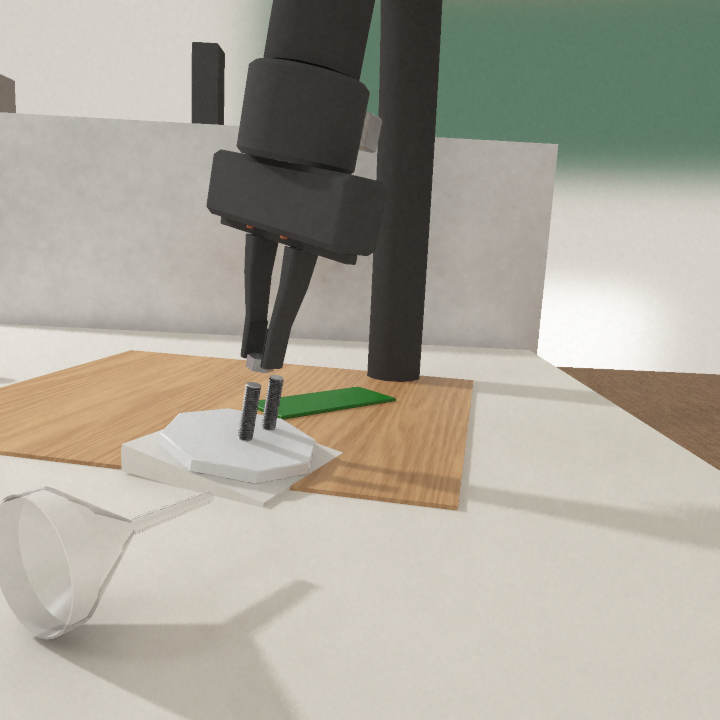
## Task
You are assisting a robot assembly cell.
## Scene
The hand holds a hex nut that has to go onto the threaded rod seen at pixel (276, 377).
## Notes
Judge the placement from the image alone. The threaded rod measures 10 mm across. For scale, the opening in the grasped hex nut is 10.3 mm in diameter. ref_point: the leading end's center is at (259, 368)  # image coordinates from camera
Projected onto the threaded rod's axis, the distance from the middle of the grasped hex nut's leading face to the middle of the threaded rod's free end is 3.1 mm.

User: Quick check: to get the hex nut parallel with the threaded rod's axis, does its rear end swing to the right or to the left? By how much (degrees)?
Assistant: 0°
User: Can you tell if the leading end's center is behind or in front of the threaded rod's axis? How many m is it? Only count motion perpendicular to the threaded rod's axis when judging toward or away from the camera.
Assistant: Hard to tell from this view: somewhere between 0.006 m in front and 0.004 m behind. A closer look or another angle would help.
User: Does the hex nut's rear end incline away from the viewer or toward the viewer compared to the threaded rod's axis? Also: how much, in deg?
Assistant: 0°
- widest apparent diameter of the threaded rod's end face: 15 px
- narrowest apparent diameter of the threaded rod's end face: 4 px
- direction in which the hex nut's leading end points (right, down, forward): [-0.20, 0.95, 0.24]
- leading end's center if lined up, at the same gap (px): (277, 372)
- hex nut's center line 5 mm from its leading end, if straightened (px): (260, 361)
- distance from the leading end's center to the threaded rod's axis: 0.012 m
